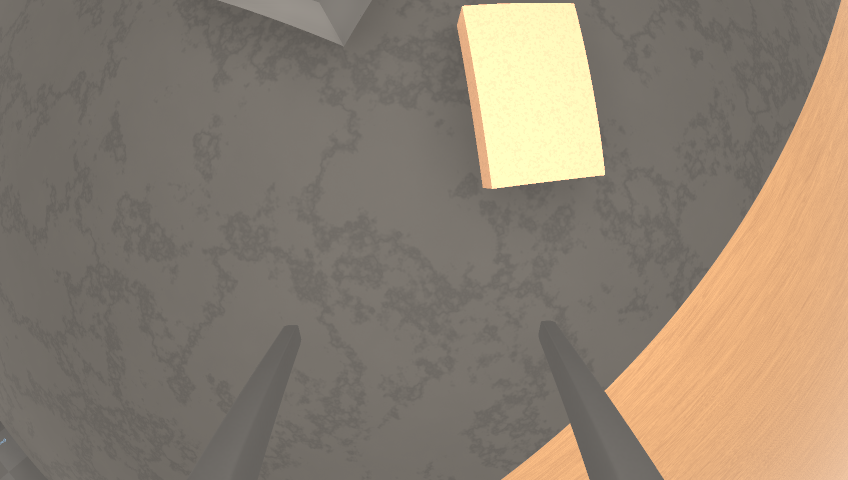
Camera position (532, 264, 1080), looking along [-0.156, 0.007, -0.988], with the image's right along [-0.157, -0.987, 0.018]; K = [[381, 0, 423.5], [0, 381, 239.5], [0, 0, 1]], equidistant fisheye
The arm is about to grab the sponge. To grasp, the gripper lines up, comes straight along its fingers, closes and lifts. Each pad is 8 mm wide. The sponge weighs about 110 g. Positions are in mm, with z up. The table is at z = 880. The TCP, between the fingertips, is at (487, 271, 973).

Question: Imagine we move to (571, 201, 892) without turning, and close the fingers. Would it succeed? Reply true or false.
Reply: true

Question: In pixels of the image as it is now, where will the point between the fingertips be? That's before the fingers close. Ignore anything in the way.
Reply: (526, 89)

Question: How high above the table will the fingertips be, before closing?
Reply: 12 mm
